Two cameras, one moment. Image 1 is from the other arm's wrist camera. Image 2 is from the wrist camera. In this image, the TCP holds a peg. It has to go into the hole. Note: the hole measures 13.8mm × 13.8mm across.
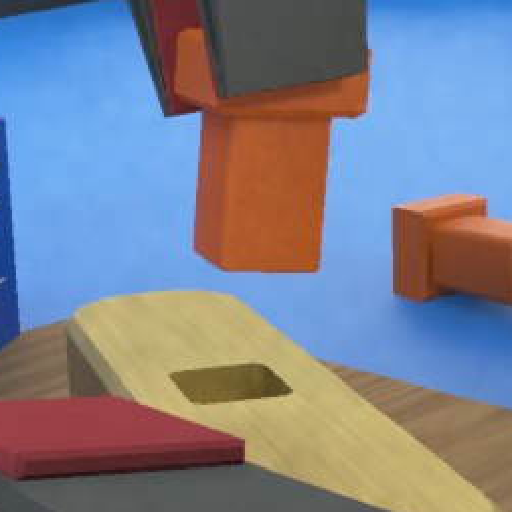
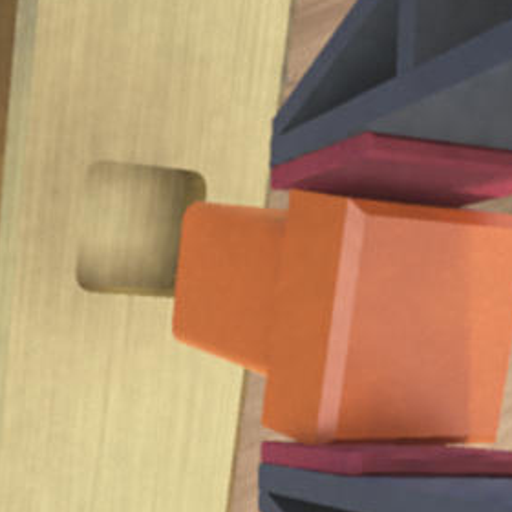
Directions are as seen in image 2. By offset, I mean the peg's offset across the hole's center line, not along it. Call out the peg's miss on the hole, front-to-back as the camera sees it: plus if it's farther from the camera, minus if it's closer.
+3.8 mm

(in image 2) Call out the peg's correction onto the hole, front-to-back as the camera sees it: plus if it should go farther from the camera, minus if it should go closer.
-3.8 mm

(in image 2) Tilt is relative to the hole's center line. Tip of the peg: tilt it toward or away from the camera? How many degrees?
Away, 7°

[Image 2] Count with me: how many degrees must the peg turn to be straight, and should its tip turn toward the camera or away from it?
7 degrees, away from the camera.

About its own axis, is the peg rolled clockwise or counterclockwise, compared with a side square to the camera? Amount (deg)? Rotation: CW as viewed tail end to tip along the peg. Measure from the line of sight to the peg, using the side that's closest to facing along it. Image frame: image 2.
Counterclockwise, 10°
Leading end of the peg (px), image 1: [254, 261]
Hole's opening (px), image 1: [229, 383]
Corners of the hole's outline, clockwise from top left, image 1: [165, 372], [262, 362], [298, 393], [193, 405]
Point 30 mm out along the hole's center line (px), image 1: [219, 161]
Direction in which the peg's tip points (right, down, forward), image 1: [-0.04, 0.99, 0.15]
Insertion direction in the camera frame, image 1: [0.08, 0.98, 0.17]
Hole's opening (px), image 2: [142, 231]
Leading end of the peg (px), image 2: [235, 275]
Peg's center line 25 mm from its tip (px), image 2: [399, 321]
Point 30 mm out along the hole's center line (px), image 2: [268, 271]
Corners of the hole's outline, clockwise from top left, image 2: [86, 157], [209, 172], [194, 299], [73, 291]
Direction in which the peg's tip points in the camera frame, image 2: [-0.55, -0.24, 0.80]
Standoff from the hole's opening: 16.8 mm
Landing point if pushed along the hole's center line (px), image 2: [169, 252]
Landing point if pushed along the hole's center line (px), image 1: [259, 385]

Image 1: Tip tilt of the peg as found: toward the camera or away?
As found, the tip is tilted 2° toward the camera.

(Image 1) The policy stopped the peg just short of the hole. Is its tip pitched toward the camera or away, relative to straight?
Its tip is pitched toward the camera.
